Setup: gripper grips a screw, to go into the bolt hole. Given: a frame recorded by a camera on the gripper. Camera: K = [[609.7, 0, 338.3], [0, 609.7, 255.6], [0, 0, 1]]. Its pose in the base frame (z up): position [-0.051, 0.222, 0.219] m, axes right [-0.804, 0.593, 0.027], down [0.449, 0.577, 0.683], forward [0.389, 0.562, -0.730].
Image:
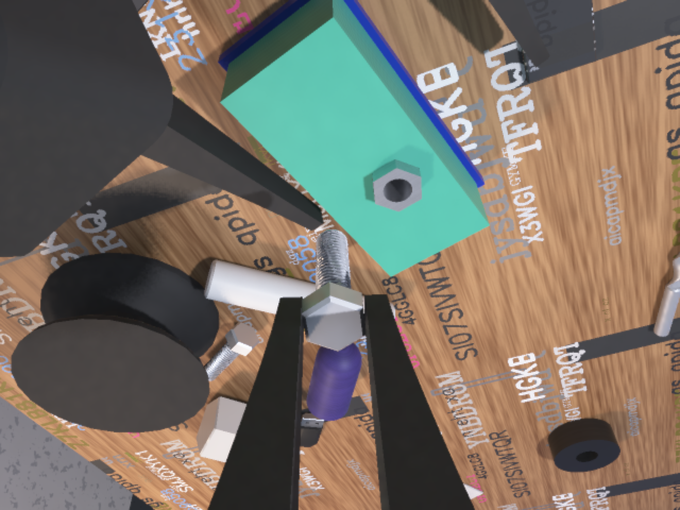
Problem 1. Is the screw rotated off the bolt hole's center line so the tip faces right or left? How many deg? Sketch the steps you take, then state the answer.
Tip at (331, 242)
30 mm back along its center line: (333, 298)
If it were straight, that would be at (333, 314)
The difference has a component of 2.0 px right
At about 3.65 px/mm, that's 2.0 / 3.65 = 0.5 mm
Its back end leans asin(0.5 / 30) = 1° that way, so its tip points left
Answer: 1° left

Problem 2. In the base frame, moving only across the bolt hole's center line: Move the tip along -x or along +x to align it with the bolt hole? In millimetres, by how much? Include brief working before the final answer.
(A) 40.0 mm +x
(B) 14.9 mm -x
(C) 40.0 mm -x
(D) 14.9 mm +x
Move right ≈ 23.7 mm, along [-0.86, 0.50, 0.00]
Move farther from the camera ≈ 11.0 mm, along [0.50, 0.86, 0.00]
x: 23.7 × -0.86 + 11.0 × 0.5 = -14.9 mm
Answer: B

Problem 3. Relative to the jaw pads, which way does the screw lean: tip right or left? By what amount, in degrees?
0°

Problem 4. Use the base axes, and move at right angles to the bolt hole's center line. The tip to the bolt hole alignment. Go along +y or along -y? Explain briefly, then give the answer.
Move right ≈ 23.7 mm, along [-0.86, 0.50, 0.00]
Move farther from the camera ≈ 11.0 mm, along [0.50, 0.86, 0.00]
y: 23.7 × 0.5 + 11.0 × 0.86 = 21.3 mm
Answer: +y

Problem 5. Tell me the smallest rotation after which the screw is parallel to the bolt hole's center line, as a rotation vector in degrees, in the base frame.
[-9, 7, 0]

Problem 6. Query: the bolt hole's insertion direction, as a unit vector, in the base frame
[0.00, 0.00, -1.00]

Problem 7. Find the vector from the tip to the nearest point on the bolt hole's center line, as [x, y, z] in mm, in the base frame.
[-15.0, 21.4, 0.0]

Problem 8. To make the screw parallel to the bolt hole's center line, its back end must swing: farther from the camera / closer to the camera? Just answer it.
Farther

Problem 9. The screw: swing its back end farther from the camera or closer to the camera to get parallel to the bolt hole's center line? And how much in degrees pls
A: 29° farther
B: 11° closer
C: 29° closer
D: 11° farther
D

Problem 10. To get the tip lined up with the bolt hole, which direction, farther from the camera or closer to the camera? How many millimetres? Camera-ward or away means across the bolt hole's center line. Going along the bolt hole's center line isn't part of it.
11.0 mm farther

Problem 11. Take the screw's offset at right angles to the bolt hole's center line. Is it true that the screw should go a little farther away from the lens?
Yes
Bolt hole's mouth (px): (397, 190)
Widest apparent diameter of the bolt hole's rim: 29 px
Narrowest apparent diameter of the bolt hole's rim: 23 px
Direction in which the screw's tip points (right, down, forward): [-0.02, -0.53, 0.85]
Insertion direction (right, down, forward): [-0.03, -0.68, 0.73]
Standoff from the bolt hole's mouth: 37.0 mm
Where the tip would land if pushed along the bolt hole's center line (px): (329, 172)
